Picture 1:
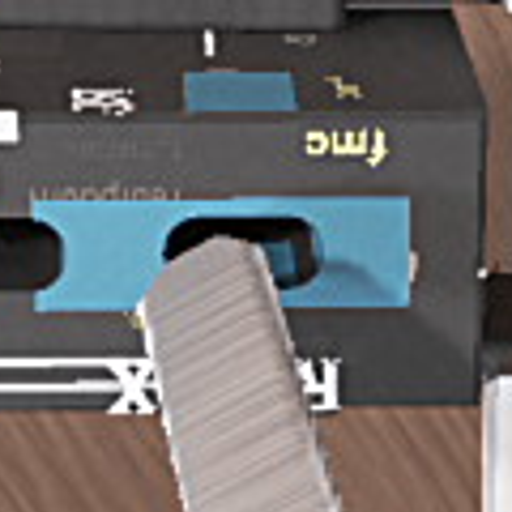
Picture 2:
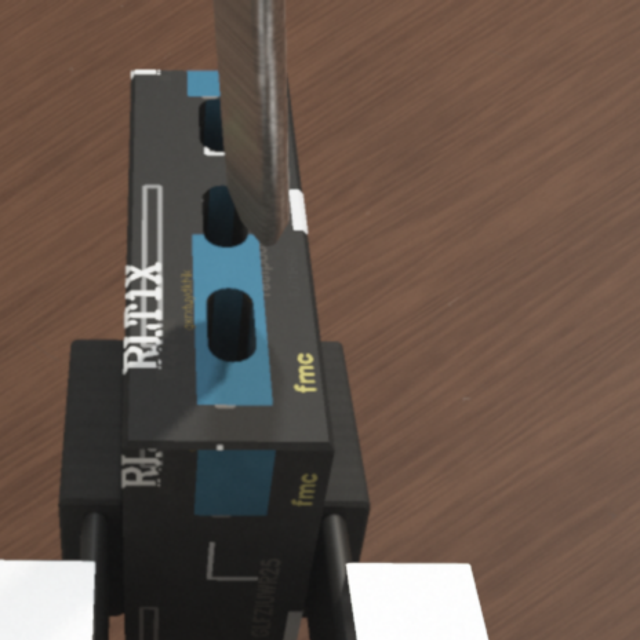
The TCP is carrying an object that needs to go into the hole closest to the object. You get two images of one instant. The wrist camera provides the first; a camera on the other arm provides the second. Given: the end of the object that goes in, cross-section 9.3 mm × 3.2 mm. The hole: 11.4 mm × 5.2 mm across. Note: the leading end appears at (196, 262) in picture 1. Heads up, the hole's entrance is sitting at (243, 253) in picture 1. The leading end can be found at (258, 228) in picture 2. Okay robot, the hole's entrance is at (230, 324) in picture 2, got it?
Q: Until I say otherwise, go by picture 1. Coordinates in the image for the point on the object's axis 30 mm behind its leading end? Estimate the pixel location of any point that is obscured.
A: (249, 460)
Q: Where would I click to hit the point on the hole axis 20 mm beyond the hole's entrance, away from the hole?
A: (254, 341)
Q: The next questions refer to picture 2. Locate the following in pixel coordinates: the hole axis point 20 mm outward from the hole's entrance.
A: (243, 175)
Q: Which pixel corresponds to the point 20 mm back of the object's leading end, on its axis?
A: (251, 72)
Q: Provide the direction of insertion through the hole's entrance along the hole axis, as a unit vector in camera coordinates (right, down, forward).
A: [0.00, 0.66, 0.76]
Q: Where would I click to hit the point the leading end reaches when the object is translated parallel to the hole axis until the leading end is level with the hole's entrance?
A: (251, 301)
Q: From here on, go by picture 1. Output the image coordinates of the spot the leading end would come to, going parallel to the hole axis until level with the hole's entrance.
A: (192, 219)
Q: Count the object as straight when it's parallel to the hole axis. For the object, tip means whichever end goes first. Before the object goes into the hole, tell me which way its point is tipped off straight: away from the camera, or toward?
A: Toward
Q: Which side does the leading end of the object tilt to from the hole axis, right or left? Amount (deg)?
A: left, 4°
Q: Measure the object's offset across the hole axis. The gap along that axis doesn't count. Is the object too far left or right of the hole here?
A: left
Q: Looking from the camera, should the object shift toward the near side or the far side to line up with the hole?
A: Far side
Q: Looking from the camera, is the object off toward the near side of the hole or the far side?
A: Near side
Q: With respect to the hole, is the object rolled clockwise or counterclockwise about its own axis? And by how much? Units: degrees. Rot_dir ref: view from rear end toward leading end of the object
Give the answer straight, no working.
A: counterclockwise, 28°
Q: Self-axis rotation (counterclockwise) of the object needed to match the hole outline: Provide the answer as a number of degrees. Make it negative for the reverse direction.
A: -28
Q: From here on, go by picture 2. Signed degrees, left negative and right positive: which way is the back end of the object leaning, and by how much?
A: -6°
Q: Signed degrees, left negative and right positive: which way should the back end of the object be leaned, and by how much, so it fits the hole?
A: +6°
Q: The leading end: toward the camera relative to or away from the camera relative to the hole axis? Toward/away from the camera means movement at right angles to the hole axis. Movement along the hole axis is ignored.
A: away
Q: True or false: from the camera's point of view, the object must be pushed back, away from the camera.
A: False
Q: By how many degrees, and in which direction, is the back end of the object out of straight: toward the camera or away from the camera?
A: 6°, toward the camera
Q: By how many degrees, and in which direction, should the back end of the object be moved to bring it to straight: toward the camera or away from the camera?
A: 6°, away from the camera
